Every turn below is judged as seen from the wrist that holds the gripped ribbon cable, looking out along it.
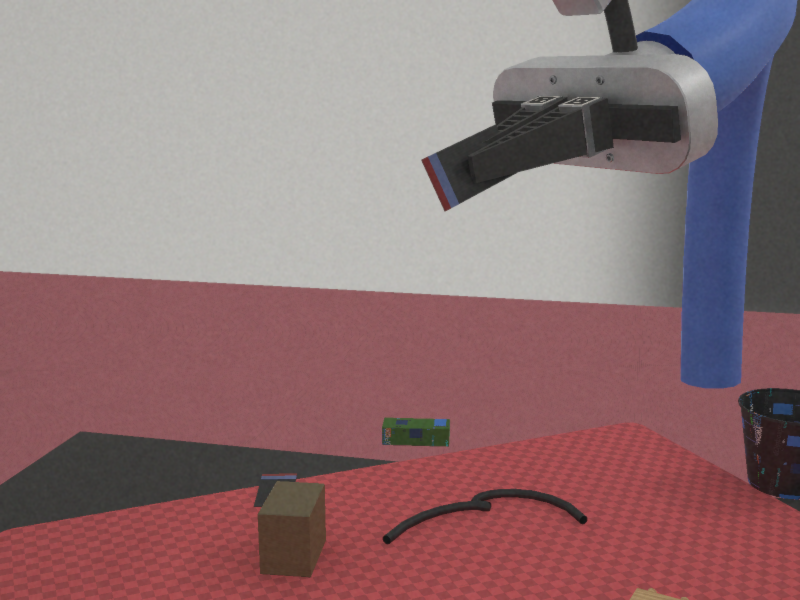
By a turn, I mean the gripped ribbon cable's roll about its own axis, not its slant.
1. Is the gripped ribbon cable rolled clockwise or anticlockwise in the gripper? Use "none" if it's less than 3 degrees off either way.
Clockwise
